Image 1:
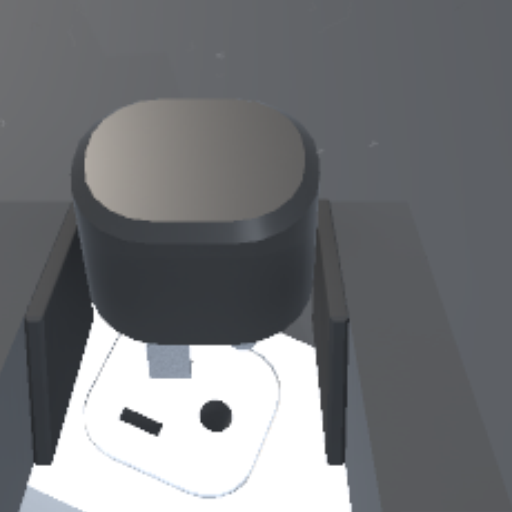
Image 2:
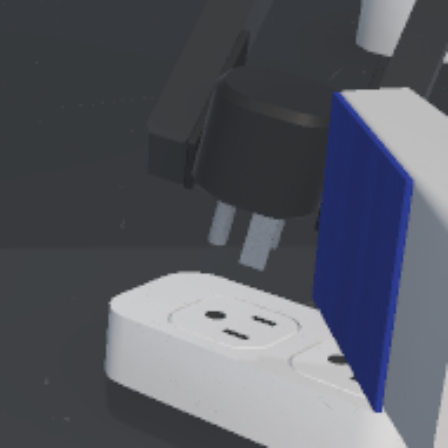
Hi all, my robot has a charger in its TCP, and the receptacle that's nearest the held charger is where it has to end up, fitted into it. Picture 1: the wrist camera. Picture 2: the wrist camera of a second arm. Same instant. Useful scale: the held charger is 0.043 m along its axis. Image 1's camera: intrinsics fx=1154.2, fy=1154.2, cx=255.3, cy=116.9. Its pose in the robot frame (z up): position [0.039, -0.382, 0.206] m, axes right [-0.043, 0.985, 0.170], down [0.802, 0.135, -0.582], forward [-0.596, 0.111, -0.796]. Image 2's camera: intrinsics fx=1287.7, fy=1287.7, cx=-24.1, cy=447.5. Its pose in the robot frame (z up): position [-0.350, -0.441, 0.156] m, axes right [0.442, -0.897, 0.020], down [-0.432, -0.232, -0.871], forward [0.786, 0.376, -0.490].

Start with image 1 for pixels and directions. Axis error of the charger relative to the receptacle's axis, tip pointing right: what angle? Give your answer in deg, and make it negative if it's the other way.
+11
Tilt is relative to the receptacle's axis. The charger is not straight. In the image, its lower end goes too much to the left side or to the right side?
right
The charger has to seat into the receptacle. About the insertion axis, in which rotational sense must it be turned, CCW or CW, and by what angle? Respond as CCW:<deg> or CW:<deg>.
CW:21
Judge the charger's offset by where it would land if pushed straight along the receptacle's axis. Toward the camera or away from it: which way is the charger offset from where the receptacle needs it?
Away
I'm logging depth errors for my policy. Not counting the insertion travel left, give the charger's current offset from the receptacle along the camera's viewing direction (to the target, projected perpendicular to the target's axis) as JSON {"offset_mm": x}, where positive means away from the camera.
{"offset_mm": 2.0}
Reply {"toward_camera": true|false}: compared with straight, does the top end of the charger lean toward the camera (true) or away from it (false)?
{"toward_camera": false}
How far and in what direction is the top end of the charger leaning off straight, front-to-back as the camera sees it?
4° away from the camera
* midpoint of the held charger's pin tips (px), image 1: [205, 339]
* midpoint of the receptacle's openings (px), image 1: [184, 401]
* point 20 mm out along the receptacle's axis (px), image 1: [199, 352]
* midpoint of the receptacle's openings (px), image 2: [233, 321]
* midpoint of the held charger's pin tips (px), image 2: [238, 249]
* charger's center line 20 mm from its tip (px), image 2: [259, 179]
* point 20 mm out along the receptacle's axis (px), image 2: [243, 250]
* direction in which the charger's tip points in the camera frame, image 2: [-0.12, 0.76, 0.63]
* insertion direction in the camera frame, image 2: [-0.02, 0.87, 0.49]
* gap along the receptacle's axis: 20.7 mm
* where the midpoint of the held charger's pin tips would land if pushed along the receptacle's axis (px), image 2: [229, 323]
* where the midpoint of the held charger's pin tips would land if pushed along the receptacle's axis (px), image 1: [189, 391]
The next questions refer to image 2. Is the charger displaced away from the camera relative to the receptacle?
No
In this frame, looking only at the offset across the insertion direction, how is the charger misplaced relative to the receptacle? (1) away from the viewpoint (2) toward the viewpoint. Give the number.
2
